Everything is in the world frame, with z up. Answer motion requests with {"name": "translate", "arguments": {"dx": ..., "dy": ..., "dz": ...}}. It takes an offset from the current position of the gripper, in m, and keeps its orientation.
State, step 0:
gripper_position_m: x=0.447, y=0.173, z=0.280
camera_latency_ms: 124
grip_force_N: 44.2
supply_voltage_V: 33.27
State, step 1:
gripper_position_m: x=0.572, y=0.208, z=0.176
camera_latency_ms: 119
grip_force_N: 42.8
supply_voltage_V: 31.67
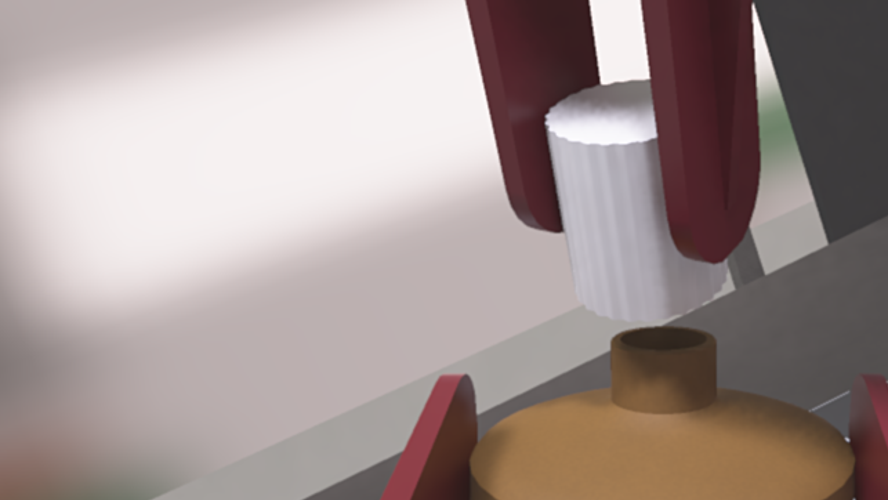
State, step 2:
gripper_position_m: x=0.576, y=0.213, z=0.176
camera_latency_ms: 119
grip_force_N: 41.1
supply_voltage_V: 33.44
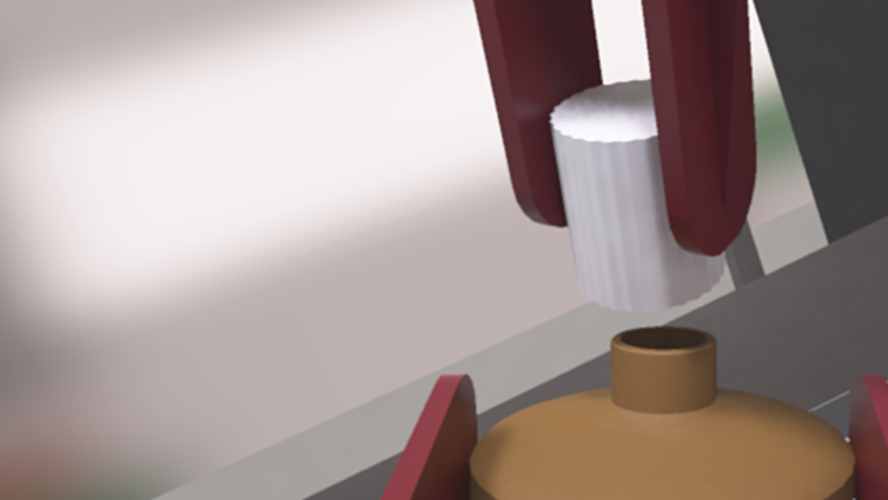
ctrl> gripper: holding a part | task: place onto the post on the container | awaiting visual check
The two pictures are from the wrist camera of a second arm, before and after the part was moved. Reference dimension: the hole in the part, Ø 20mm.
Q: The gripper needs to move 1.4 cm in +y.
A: {"name": "translate", "arguments": {"dx": 0.000, "dy": 0.014, "dz": 0.000}}

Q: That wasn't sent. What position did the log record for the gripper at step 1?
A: x=0.572, y=0.208, z=0.176

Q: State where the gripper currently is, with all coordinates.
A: x=0.576, y=0.213, z=0.176
